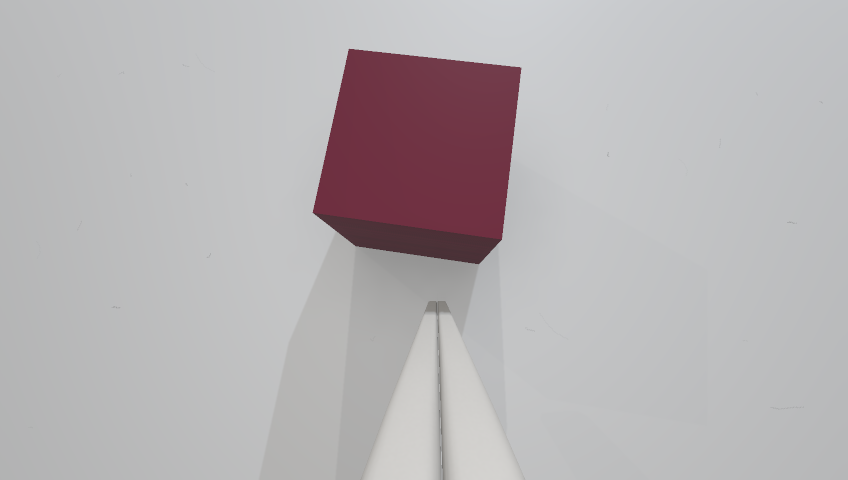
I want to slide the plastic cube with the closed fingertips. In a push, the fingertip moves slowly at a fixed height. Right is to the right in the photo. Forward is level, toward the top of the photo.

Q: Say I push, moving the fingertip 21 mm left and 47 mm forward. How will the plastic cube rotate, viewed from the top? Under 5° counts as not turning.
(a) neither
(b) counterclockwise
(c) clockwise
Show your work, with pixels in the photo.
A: The push goes from [437, 315] to [377, 178].
In the photo, it goes mostly up.
The center of mass is at [423, 172]. Projected to the push's height, it's at [423, 167].
The push's line passes left of the center of mass.
Pushing up, left of the center of mass, turns it clockwise.
Answer: c
